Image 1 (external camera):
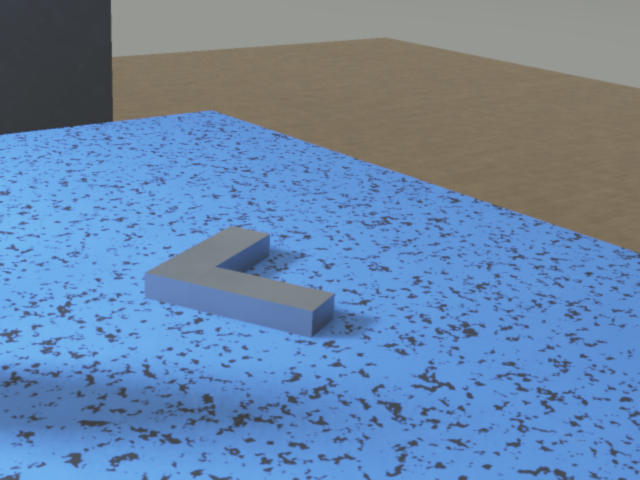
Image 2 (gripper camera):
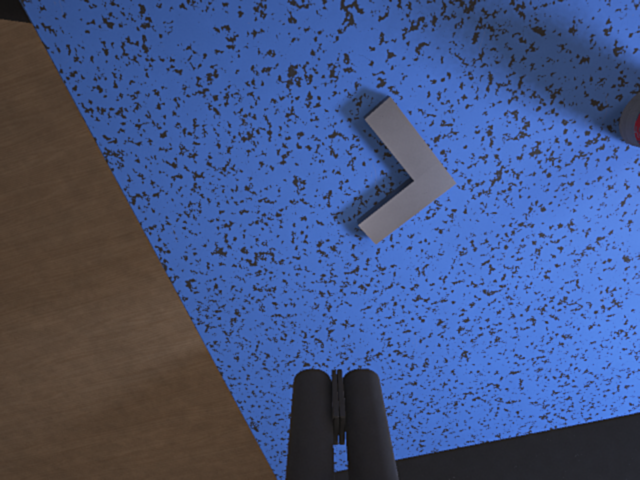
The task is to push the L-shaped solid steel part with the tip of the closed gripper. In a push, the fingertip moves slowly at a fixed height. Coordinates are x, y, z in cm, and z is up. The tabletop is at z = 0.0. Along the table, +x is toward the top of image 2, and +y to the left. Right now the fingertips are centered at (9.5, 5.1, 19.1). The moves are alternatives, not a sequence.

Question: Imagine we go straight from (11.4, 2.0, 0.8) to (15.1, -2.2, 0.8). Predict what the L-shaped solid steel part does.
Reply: It slides, and turns clockwise by about 30° (seen from above).

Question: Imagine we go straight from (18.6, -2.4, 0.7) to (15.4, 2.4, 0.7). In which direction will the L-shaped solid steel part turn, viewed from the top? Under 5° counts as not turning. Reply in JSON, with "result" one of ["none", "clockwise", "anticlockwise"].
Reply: {"result": "anticlockwise"}

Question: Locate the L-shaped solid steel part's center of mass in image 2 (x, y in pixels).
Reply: (403, 175)

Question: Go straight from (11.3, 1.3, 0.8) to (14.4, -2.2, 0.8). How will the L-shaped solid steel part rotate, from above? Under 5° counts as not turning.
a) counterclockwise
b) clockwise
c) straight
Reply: b

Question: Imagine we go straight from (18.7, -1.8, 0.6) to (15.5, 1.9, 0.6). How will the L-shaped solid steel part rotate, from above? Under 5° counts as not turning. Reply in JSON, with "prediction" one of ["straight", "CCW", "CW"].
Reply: {"prediction": "CCW"}

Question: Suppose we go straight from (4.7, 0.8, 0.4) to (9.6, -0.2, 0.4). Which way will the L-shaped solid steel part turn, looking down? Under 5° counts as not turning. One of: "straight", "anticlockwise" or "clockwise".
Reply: clockwise

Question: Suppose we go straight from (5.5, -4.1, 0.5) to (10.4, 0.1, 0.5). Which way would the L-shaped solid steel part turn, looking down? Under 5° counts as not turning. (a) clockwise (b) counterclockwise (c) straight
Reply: a

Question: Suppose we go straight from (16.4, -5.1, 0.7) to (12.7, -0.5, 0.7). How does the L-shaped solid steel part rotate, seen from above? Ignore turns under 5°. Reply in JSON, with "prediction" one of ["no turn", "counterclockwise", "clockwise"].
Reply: {"prediction": "counterclockwise"}

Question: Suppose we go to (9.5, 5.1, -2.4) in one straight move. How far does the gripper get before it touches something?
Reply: About 19.3 cm

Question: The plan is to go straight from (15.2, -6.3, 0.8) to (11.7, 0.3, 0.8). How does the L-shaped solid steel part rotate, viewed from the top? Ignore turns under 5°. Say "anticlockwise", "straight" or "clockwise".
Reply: anticlockwise

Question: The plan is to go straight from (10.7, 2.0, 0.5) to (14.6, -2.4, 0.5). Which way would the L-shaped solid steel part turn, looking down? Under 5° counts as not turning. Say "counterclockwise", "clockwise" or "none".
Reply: clockwise

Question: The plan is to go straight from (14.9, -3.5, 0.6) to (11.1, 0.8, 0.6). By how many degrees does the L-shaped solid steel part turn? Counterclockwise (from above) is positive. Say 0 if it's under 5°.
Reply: 35

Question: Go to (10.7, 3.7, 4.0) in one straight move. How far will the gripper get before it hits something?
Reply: All the way
